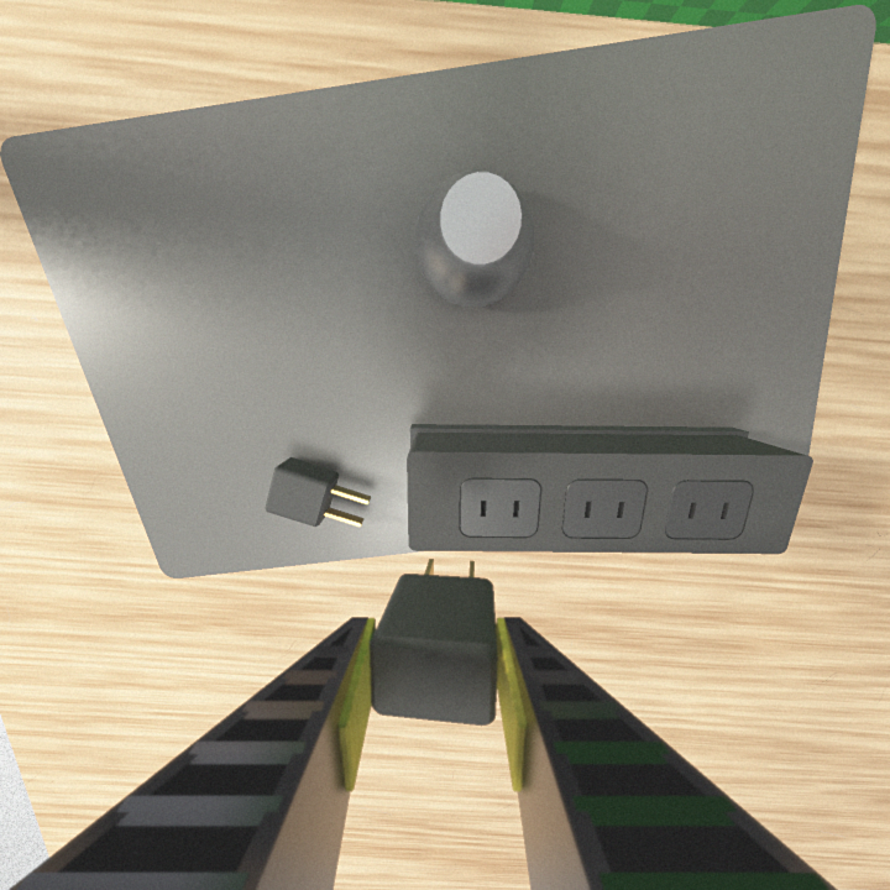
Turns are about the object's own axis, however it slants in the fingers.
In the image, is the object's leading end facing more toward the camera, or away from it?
away
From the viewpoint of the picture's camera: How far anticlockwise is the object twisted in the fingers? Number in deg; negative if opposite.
0
